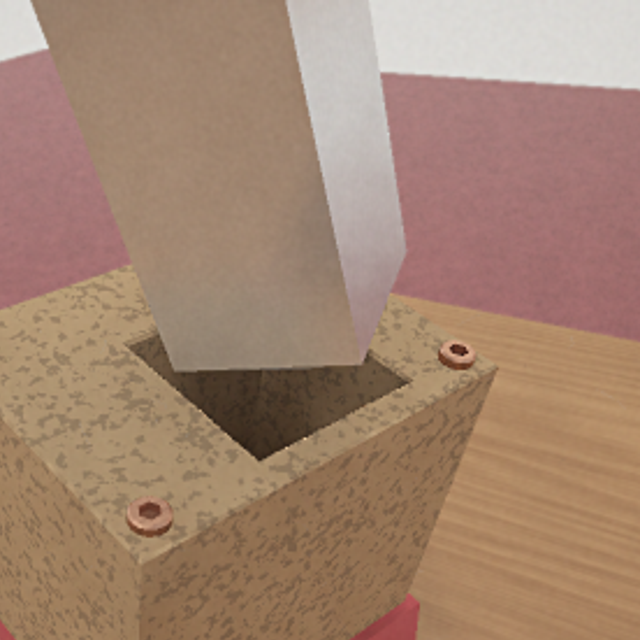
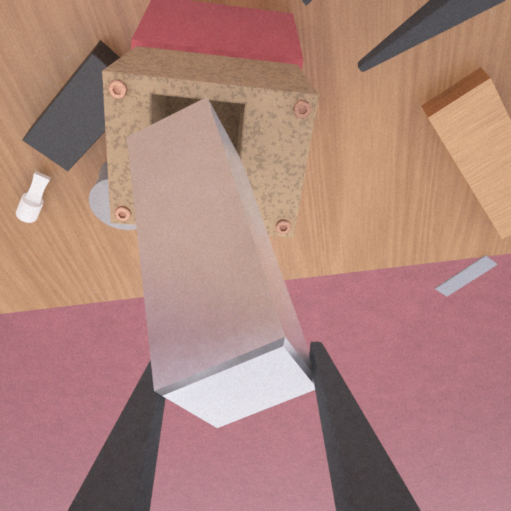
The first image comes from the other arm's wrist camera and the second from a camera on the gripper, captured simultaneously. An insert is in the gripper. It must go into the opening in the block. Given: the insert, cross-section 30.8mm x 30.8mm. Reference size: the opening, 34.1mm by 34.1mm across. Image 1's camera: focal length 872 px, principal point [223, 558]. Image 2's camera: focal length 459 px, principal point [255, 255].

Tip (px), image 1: [294, 316]
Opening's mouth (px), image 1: [268, 361]
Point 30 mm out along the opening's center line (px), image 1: [295, 189]
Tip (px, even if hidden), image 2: [187, 147]
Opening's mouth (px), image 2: [196, 145]
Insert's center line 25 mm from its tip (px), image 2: [198, 193]
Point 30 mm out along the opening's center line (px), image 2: [189, 173]
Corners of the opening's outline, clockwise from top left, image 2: [151, 94], [245, 104], [236, 190], [151, 182]
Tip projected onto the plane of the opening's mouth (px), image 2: [189, 140]
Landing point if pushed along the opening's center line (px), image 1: [286, 360]

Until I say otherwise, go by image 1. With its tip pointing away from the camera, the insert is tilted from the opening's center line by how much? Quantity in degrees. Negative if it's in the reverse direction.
-1

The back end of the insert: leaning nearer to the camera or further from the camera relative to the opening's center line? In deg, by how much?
1° further

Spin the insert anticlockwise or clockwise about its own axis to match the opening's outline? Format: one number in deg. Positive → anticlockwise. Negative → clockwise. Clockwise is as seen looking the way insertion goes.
-30

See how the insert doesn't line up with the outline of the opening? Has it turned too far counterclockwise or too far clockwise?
counterclockwise

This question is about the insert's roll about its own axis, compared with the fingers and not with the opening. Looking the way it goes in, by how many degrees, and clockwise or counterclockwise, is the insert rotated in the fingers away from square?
It's rotated 22° counterclockwise away from square.

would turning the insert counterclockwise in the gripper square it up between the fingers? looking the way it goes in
no

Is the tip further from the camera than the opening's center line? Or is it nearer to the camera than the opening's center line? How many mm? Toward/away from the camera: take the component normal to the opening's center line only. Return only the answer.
1.1 mm further

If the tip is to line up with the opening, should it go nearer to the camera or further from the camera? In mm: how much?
1.1 mm nearer

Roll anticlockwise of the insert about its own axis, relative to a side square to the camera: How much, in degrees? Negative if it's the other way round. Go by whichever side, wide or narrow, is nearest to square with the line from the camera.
-25

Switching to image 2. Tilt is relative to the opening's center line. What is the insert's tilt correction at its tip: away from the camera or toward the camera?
The tip needs 14° away from the camera.

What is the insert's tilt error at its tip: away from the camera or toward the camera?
The tip is off by 14° toward the camera.
